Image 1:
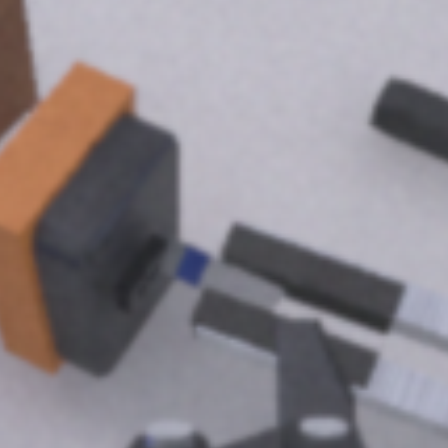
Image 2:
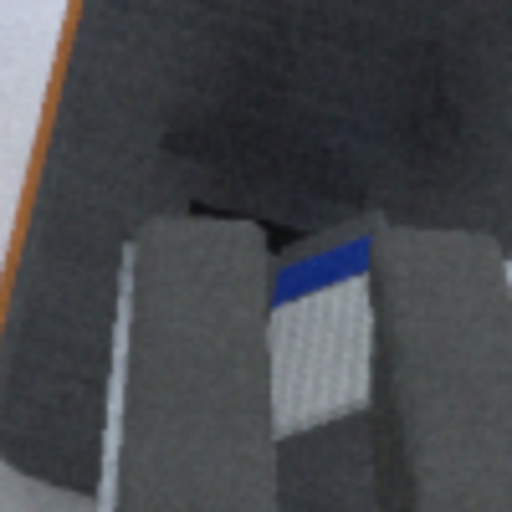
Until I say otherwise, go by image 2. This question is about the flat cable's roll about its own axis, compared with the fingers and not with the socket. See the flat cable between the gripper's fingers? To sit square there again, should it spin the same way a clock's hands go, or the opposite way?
It should spin the same way as a clock's hands, by 28.8°.

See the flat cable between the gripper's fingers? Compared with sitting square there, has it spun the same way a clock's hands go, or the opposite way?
It has spun the opposite way to a clock's hands, by 28.8°.

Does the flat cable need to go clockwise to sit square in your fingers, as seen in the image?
Yes

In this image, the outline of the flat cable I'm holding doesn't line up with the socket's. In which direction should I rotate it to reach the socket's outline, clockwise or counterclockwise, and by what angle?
Clockwise, 40.9°.

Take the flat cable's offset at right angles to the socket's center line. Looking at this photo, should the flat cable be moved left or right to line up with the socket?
It should be moved left.

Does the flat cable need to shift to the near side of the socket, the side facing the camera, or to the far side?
far

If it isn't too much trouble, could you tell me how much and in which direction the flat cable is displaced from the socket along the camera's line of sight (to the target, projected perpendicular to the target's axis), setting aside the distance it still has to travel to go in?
1 mm toward the camera
